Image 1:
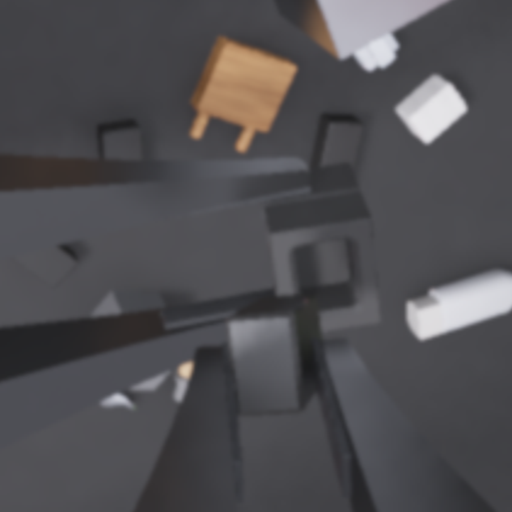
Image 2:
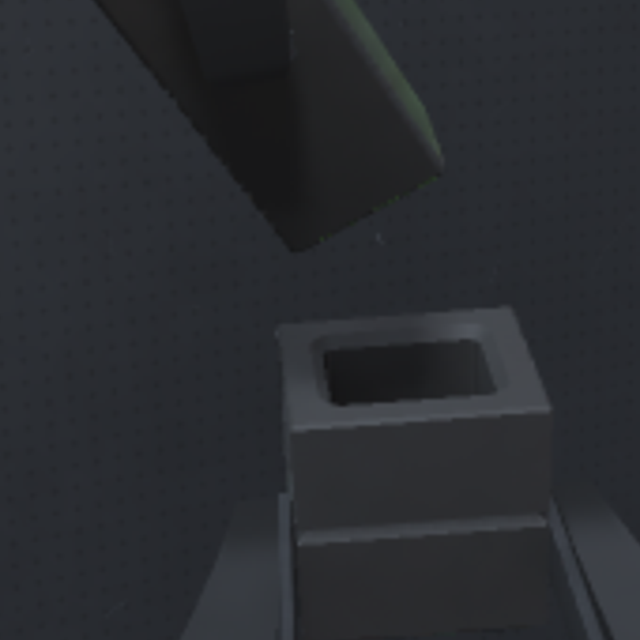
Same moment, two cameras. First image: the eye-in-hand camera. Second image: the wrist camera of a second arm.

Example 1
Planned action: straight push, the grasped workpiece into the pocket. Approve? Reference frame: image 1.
No. Swing the grasped workpiece's back end 8 degrees right and 30 degrees away from the camera, pivoting on its tip. Move the grasped workpiece 9 mm right and 6 mm away from the camera. Then guide it straight in.

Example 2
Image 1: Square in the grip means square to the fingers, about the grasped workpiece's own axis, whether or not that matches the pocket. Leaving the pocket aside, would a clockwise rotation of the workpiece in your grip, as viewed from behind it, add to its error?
No

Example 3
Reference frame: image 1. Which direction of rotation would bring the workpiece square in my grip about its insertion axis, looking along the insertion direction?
Clockwise

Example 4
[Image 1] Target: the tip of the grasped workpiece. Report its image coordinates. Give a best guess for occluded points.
[292, 336]

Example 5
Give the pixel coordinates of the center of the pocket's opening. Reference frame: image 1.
[326, 280]

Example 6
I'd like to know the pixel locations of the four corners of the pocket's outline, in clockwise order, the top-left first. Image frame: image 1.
[293, 250], [351, 241], [359, 309], [302, 317]

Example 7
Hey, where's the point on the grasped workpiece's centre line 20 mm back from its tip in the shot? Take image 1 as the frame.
[277, 352]

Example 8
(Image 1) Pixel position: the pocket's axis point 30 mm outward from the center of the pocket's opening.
[350, 363]

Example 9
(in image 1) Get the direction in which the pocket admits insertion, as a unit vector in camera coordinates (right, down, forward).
[0.00, -0.46, 0.89]

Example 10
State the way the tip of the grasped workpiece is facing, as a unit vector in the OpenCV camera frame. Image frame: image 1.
[0.27, -0.01, 0.96]

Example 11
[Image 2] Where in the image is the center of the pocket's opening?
[407, 363]

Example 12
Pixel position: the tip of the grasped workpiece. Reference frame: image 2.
[362, 184]

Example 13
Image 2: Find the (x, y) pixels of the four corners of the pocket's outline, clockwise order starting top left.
[321, 340], [478, 328], [499, 387], [331, 400]

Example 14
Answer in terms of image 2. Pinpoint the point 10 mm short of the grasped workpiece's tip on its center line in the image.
[309, 110]

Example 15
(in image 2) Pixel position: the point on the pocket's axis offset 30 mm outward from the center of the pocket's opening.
[401, 99]

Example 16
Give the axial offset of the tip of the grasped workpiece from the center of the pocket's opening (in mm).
26

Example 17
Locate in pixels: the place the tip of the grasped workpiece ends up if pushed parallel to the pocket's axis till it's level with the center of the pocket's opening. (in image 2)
[370, 416]

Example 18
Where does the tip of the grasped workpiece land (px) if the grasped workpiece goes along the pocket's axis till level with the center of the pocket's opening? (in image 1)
[278, 267]
